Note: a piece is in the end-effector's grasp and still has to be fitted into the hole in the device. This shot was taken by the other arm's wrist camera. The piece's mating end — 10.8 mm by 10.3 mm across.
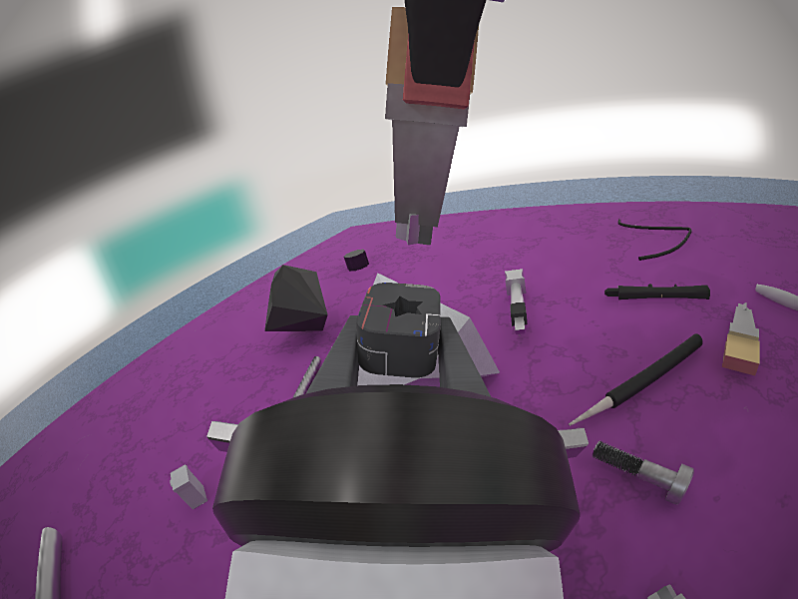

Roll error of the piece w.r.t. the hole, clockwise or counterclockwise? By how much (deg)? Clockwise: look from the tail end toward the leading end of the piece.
0°
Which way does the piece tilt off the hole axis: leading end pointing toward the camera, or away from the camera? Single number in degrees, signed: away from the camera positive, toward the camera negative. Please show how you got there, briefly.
If it were straight, the piece would be seen about 71° from end-on
It's seen about 72° from end-on
Its tail end leans 72 - 71 = 1° away from the camera, so its leading end points toward the camera
So: -1
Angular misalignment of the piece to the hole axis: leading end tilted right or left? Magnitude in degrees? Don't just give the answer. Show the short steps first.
Leading end at (415, 240)
30 mm back along its center line: (425, 135)
If it were straight, that would be at (420, 135)
The difference has a component of 4.9 px right
At about 3.78 px/mm, that's 4.9 / 3.78 = 1.3 mm
Its tail end leans asin(1.3 / 30) = 2° that way, so its leading end points left
So: Left, 2°
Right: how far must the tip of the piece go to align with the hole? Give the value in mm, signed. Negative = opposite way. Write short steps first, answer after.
Leading end at (415, 240), hole at (404, 306)
Gap along the axis ≈ 22.4 mm
Pushed straight in, it lands at (411, 307)
Its miss has a component of 6.8 px right
Scale that way ≈ 3.15 px/mm
Offset = 6.8 / 3.15 = 2.2 mm
So: -2.2
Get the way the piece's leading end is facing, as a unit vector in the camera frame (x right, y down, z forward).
[-0.08, 0.88, 0.48]
